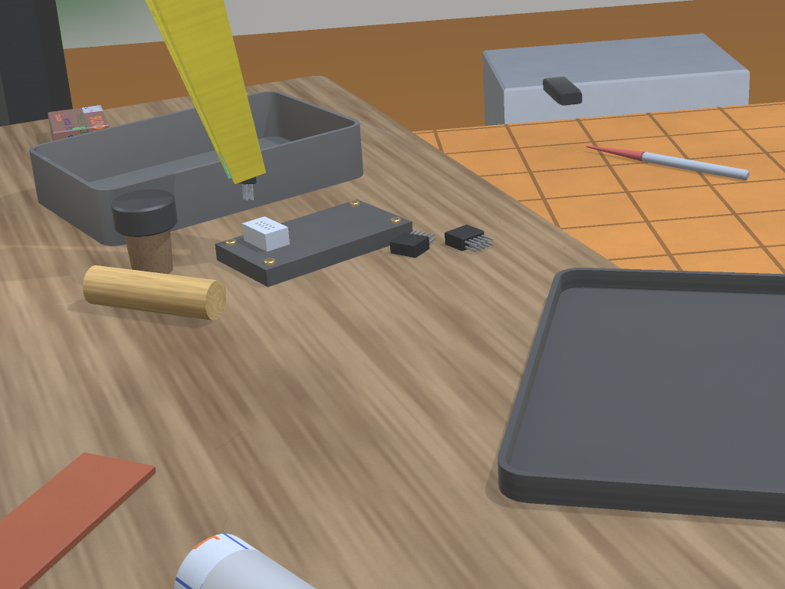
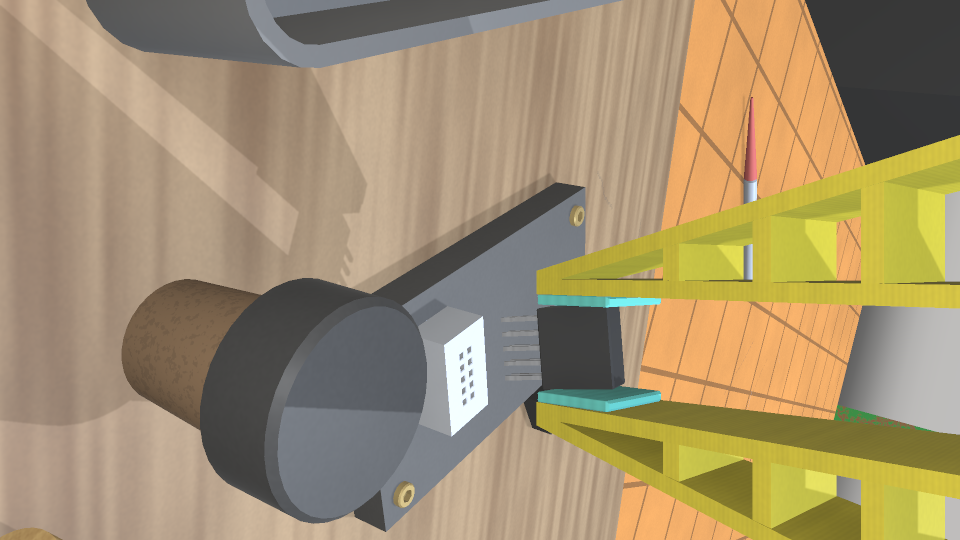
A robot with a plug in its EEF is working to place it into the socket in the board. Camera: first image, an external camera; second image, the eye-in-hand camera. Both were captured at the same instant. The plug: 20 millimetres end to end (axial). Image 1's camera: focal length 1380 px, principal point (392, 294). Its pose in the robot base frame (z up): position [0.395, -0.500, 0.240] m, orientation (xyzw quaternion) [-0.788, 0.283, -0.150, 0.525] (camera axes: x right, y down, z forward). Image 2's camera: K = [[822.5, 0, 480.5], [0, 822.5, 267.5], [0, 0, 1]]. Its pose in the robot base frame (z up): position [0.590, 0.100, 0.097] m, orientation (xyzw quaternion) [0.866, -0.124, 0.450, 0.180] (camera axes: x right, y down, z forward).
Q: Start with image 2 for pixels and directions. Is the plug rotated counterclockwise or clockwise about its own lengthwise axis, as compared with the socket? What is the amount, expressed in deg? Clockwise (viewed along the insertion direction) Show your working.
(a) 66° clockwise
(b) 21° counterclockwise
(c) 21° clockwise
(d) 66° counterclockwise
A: Across its tip, its midline runs from (504, 317) to (509, 378)
Matched to the socket, that would run from (499, 320) to (513, 375)
So it's rolled about 21° clockwise
Final answer: c
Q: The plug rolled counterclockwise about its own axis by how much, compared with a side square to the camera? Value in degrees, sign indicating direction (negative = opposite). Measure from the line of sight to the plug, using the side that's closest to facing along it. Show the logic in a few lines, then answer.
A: Across its tip, its midline runs from (504, 317) to (509, 378)
Square to the camera, that would run from (506, 317) to (507, 379)
So it's rolled about 6° counterclockwise
Final answer: 6
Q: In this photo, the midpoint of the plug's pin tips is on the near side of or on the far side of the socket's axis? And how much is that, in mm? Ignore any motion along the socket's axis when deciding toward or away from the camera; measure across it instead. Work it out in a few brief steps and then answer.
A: Image 2: tip at (507, 348), socket at (467, 376)
Image 1: tip at (248, 199), socket at (264, 225)
Let g be the gap along the axis, d the offset away from image 2's camera, and s the offset downward in image 2
s ≈ -7.1 mm
In image 2 it looks 5.1 mm out along the axis: 0.86 g + 0.51 d + 0.01 s = 5.1
In image 1 it looks -6.3 mm across the axis (right is positive): 0.99 d - 0.12 s = -6.3
Solving: g = 10.3 mm, d = -7.2 mm
Final answer: near side, 7.2 mm
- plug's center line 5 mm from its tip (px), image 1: (247, 188)
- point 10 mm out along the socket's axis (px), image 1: (262, 204)
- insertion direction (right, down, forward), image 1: [0.06, 0.91, 0.40]
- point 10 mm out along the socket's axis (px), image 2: (511, 391)
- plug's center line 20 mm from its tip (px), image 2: (615, 345)
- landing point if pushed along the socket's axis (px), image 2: (459, 333)
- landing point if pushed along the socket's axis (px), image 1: (250, 220)
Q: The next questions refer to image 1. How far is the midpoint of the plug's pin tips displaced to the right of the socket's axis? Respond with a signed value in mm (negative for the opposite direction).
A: -6.3
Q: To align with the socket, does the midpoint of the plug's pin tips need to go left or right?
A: right
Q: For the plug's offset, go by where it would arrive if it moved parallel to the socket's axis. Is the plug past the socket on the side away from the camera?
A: Yes
